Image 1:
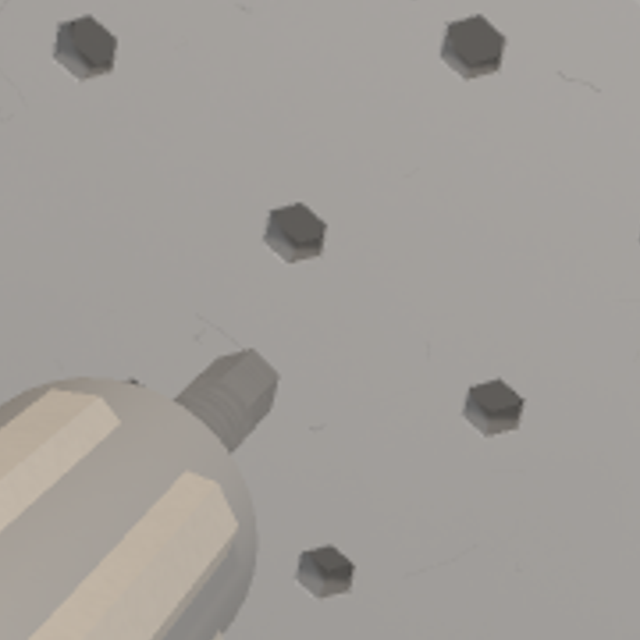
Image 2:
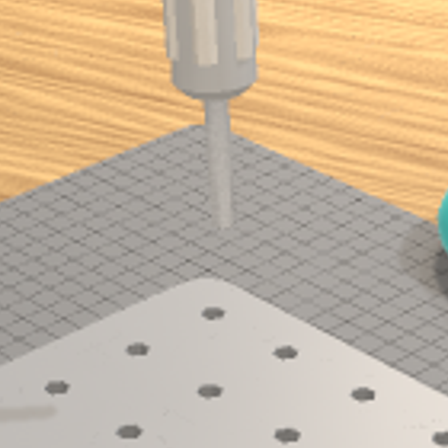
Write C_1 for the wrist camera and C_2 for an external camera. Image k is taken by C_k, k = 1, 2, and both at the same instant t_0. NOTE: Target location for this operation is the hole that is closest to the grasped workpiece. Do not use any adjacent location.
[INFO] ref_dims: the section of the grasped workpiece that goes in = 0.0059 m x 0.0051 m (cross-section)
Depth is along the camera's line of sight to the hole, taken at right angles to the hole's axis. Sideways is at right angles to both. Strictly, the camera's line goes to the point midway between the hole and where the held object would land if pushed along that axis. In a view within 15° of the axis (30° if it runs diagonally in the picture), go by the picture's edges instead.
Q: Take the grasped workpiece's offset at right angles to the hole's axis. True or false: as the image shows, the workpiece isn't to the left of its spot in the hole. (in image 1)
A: True
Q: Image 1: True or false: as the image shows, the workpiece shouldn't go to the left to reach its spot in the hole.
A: False
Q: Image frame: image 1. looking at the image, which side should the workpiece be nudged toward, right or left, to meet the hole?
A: left
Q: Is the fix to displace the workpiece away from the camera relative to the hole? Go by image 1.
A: Yes
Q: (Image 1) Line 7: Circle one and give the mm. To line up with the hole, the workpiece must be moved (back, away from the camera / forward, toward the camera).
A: Back, away from the camera, 3.4 mm
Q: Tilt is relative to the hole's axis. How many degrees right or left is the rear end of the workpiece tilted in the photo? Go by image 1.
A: 6.5° left.
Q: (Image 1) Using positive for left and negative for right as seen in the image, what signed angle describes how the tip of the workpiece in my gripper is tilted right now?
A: -6.5°
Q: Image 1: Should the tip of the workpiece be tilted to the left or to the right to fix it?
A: The tip should be tilted to the left.
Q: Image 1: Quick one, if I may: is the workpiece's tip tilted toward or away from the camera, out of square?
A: Away
